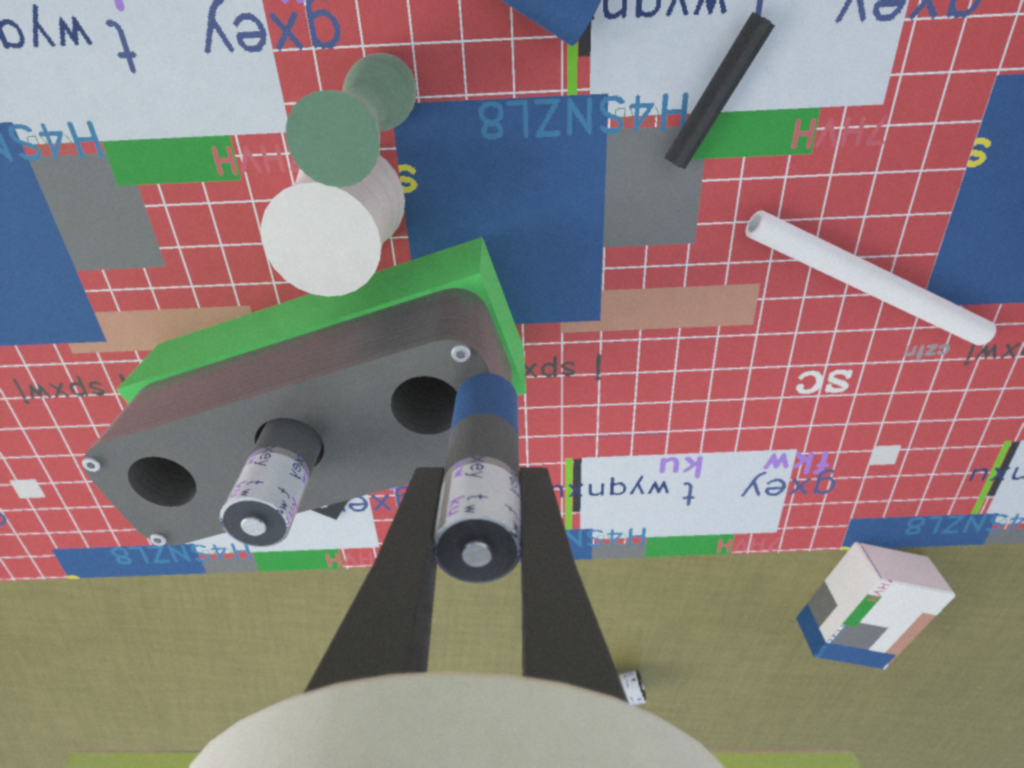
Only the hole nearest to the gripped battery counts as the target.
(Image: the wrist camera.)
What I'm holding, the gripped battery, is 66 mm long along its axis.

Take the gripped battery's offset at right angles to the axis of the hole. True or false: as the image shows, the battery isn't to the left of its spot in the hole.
True
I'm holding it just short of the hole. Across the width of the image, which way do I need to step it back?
To the left.
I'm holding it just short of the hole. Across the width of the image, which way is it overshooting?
To the right.
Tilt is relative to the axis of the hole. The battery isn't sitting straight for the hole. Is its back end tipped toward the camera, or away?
Toward
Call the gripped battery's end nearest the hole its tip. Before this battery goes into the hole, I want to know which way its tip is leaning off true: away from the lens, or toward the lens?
Away from the lens
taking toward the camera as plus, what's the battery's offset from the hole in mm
+5.0 mm
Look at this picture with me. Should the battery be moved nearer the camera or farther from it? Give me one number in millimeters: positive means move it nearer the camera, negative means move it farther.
-5.0 mm
